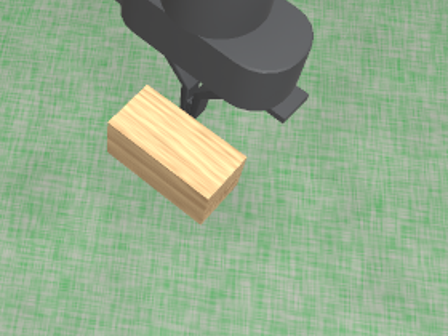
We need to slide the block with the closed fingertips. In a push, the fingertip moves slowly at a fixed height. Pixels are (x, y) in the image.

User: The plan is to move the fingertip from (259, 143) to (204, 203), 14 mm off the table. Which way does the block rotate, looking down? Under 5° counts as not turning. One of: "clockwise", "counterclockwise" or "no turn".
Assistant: clockwise
